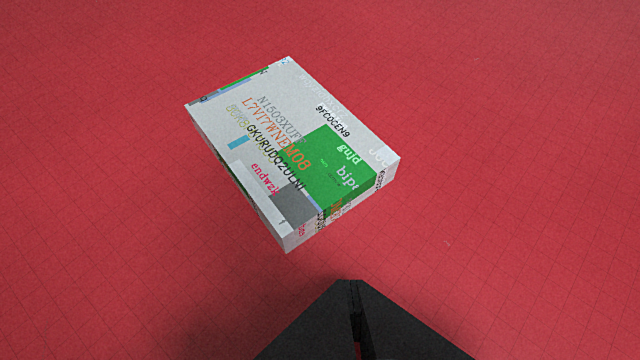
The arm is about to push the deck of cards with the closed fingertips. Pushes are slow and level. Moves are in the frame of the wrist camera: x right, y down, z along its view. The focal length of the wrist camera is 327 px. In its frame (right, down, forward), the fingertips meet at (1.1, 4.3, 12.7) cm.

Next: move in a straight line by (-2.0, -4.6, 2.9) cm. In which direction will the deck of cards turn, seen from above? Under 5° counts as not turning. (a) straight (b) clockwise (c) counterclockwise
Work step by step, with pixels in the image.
The push goes from (349, 291) to (302, 175).
In the image, it goes mostly up.
The center of mass is at (287, 141).
The push's line passes through the center of mass.
Pushing up, through the center of mass, slides it with almost no turn.
Answer: a

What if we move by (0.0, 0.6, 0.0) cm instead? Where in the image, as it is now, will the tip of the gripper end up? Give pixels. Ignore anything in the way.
(349, 308)

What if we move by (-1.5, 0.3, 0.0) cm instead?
(309, 298)

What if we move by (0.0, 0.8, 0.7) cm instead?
(347, 304)

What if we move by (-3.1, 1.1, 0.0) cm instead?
(269, 319)
